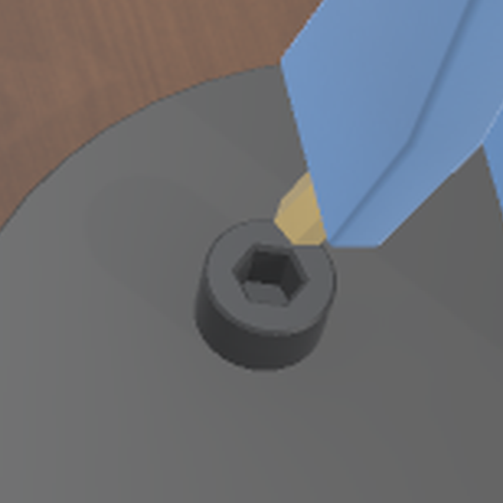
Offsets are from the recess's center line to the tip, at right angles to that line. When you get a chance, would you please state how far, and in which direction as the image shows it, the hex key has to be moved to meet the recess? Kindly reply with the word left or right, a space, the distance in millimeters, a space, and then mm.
left 1 mm
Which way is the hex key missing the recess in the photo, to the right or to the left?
It's missing it to the right.
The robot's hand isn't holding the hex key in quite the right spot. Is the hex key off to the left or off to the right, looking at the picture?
It's off to the right.
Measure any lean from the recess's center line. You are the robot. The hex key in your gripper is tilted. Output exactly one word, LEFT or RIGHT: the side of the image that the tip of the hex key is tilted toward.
LEFT
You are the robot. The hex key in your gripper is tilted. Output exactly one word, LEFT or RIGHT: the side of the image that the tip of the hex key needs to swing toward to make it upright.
RIGHT
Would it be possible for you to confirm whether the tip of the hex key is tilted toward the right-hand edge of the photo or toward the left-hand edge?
It is tilted toward the left-hand edge.
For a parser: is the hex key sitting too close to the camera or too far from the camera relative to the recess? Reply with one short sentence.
It is too far from the camera.
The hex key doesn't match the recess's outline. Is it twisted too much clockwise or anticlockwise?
anticlockwise
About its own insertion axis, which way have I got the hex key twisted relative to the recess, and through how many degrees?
Counterclockwise, through 19 degrees.
